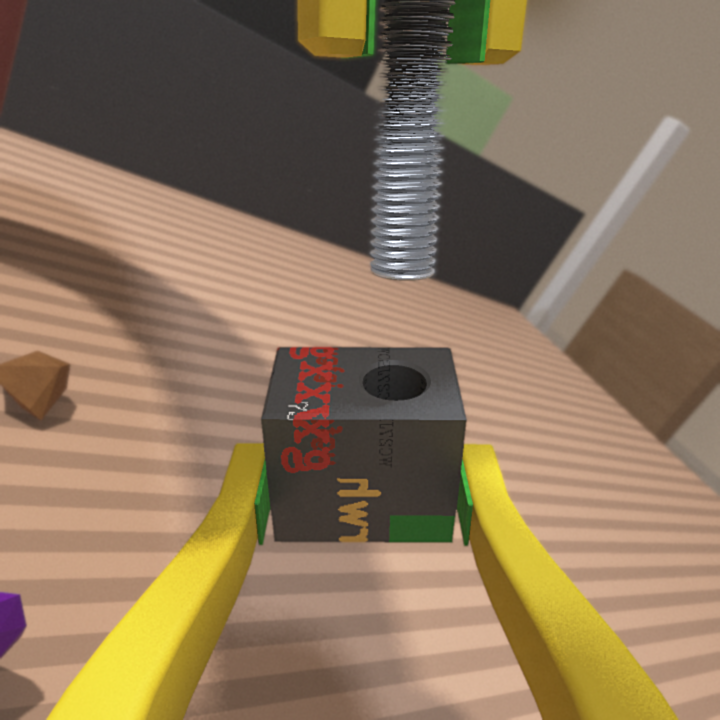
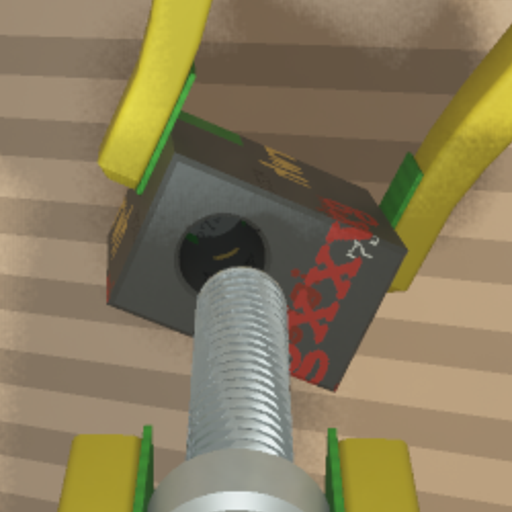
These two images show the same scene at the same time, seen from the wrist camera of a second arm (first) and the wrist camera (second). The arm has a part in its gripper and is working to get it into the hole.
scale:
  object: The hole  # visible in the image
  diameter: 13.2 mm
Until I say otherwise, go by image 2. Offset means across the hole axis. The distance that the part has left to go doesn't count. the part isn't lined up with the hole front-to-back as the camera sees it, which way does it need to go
back, away from the camera

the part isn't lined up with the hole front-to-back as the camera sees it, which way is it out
forward, toward the camera

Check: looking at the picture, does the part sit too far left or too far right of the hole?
Too far right

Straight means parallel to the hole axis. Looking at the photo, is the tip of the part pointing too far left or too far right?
It's pointing too far right.

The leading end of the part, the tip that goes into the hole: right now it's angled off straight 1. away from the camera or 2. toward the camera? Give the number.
2

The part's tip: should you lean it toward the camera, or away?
away
